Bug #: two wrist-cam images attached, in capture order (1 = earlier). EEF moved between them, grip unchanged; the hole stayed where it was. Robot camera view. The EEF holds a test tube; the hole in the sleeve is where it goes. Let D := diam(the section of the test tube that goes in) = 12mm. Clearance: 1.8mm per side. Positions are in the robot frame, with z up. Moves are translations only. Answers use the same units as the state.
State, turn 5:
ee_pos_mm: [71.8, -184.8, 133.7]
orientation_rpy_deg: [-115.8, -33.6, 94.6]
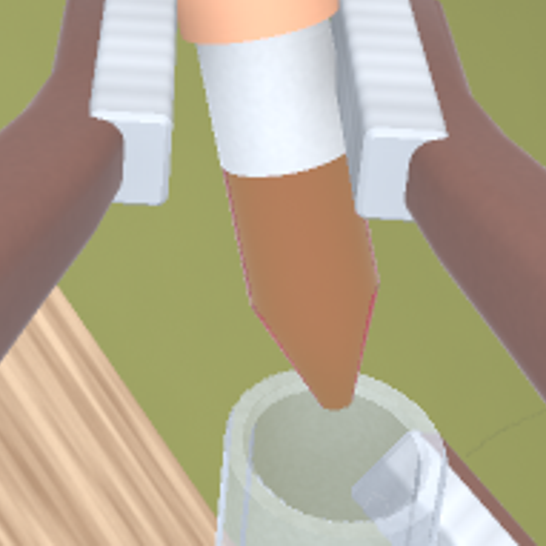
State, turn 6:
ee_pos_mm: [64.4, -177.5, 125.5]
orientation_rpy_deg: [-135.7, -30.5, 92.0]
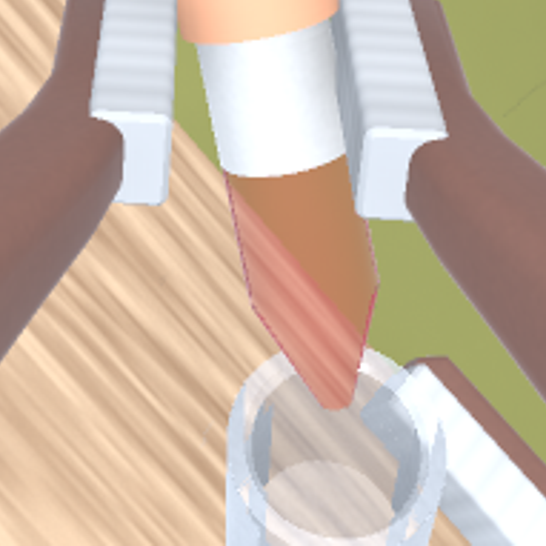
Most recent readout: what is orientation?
[-135.7, -30.5, 92.0]
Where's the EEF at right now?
[64.4, -177.5, 125.5]
